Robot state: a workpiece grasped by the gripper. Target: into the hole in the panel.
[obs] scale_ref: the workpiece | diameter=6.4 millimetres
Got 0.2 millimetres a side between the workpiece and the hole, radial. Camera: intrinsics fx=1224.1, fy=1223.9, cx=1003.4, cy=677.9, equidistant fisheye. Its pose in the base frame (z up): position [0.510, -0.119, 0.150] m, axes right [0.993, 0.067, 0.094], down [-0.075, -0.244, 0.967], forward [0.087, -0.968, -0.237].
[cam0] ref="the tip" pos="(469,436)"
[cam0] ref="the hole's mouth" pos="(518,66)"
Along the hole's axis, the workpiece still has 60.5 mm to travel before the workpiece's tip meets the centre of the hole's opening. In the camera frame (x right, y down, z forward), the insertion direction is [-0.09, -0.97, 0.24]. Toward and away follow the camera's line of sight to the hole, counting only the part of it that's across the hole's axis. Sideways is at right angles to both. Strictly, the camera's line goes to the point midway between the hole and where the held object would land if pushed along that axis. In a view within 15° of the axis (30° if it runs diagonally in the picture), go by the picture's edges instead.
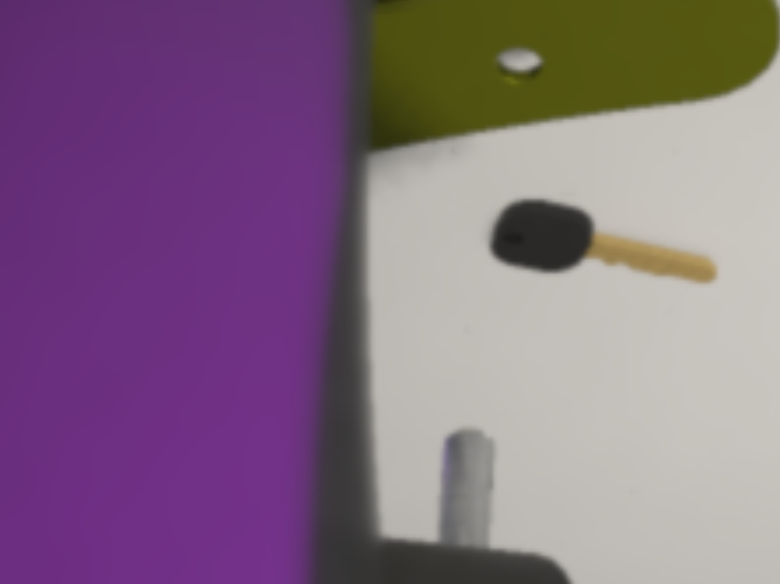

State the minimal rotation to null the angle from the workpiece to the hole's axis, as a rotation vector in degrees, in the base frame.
[0, 0, 0]

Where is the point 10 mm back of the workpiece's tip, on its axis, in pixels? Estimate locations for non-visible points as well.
(464,512)

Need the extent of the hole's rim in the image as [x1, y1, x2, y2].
[495, 50, 540, 81]

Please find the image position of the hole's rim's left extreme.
(495,64)

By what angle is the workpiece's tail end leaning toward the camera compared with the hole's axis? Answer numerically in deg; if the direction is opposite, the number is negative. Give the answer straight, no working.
0

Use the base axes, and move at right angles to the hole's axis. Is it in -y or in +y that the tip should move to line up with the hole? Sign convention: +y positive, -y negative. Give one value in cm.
-0.02

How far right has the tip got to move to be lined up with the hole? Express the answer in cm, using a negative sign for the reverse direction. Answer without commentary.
0.06

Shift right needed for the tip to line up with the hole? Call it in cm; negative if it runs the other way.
0.06

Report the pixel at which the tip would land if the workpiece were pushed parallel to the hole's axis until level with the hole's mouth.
(514,65)

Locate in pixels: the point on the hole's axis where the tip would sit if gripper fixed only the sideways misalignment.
(474,436)

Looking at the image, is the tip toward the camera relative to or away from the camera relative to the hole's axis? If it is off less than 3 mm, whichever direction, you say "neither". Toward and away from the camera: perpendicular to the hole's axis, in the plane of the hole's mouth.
neither

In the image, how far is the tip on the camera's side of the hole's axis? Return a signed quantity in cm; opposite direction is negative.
0.00

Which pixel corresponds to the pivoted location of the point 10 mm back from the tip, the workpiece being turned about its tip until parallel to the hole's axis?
(464,512)

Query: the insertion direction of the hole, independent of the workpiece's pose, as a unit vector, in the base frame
[0.00, 0.00, -1.00]
